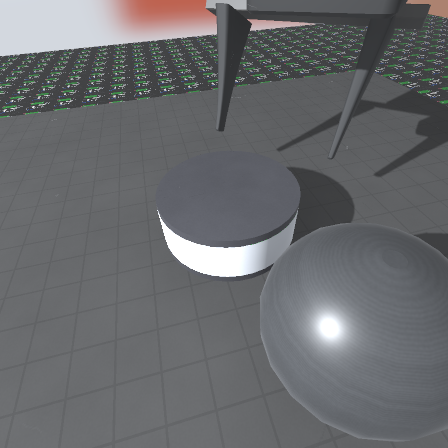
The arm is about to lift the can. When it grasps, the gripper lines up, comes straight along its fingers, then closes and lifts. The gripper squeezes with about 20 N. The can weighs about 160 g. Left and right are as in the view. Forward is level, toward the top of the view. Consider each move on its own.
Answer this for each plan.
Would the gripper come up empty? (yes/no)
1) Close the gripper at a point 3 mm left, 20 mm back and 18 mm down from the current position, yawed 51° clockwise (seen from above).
yes
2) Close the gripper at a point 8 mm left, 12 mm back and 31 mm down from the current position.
yes
